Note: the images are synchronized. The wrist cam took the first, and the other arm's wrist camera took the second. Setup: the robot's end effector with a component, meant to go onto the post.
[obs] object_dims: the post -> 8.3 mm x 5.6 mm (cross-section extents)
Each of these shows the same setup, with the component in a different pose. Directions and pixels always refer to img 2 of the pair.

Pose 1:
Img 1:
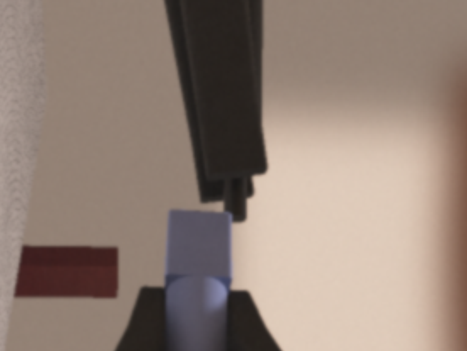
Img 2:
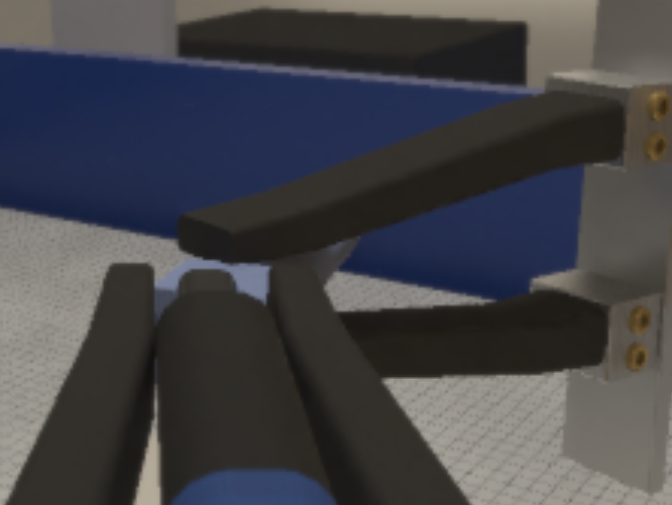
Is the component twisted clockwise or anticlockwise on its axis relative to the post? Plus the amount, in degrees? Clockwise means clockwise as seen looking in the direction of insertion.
0°

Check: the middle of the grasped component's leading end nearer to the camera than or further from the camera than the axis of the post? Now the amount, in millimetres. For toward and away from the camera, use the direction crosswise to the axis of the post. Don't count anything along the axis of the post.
further, 9 mm

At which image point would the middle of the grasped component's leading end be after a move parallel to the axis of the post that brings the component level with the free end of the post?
(204, 350)

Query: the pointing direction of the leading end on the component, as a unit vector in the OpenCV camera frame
[-0.27, 0.15, -0.95]

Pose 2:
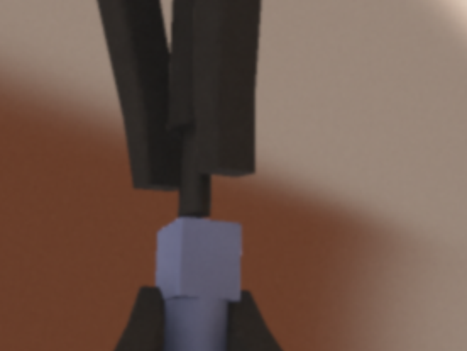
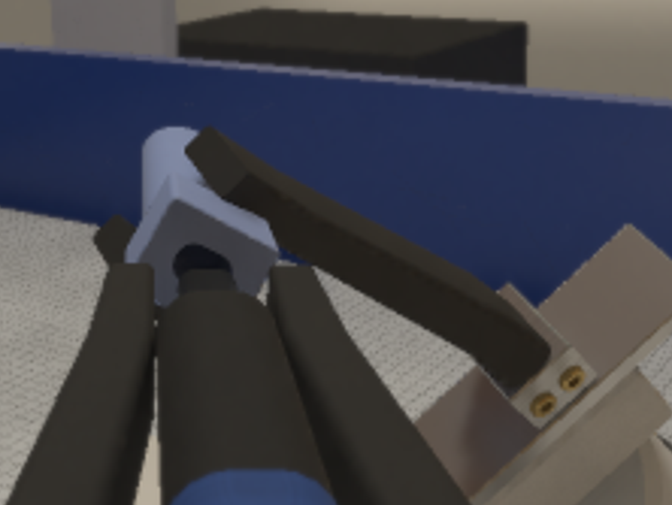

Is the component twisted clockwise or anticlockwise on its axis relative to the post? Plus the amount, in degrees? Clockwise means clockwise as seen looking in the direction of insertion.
anticlockwise, 28°

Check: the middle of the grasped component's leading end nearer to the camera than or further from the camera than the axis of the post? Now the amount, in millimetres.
nearer, 2 mm

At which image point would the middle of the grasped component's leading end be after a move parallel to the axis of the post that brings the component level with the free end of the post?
(203, 273)

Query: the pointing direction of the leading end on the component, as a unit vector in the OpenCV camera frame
[0.07, 0.18, -0.98]

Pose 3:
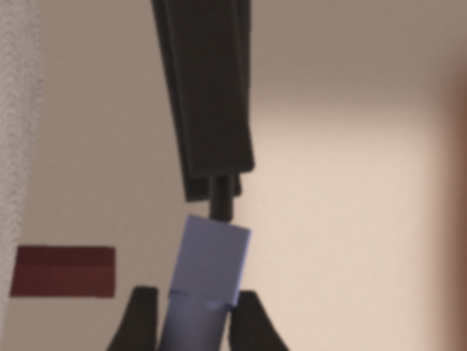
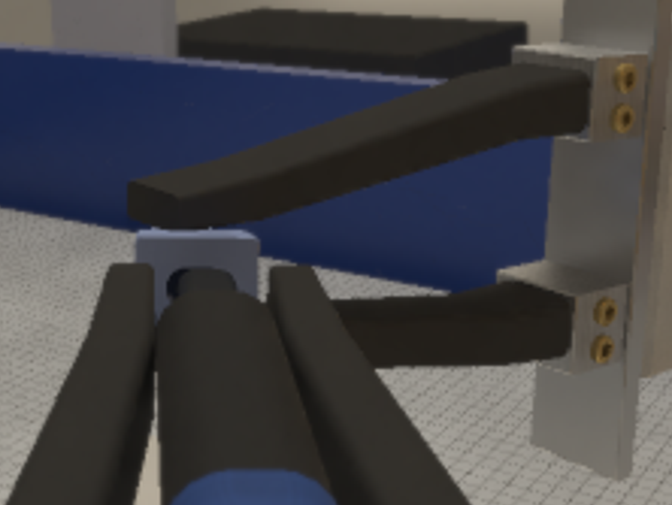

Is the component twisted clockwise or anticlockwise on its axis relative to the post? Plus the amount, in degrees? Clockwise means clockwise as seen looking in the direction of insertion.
0°

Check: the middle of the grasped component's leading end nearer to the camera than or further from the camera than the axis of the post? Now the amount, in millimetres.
further, 1 mm

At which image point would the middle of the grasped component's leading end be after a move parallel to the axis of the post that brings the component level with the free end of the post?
(197, 293)

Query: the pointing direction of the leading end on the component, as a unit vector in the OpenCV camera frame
[0.07, -0.02, -1.00]

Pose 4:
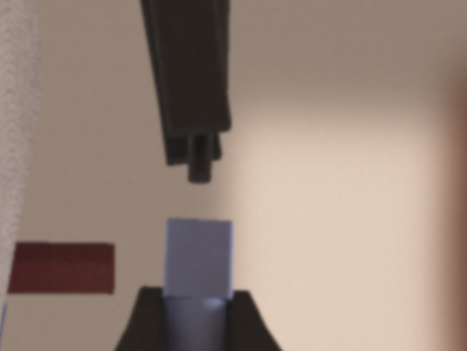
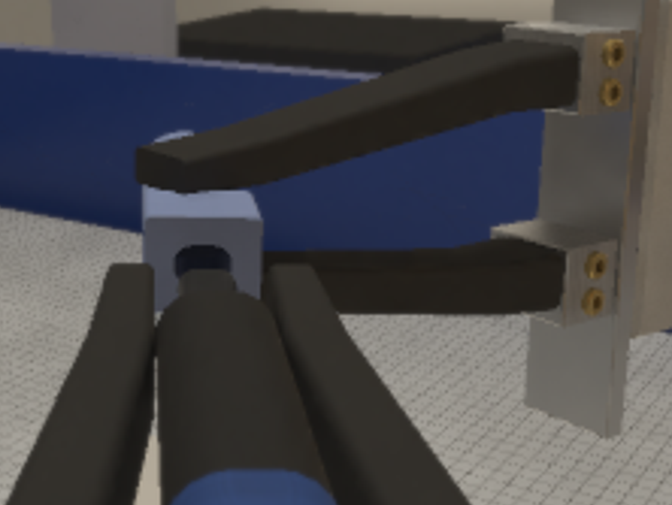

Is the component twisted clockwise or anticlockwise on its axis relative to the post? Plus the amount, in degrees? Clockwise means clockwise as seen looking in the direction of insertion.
0°

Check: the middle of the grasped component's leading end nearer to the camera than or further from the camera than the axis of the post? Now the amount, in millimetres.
0 mm

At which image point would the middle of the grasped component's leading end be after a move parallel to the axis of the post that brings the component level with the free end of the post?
(206, 288)

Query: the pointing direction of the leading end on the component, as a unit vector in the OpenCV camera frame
[0.07, 0.18, -0.98]
